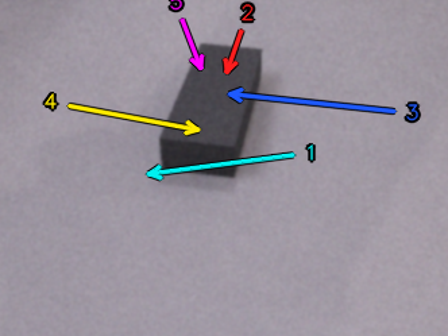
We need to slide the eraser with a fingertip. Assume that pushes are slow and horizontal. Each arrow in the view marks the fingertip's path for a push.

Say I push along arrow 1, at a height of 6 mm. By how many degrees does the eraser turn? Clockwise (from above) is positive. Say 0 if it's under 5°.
38
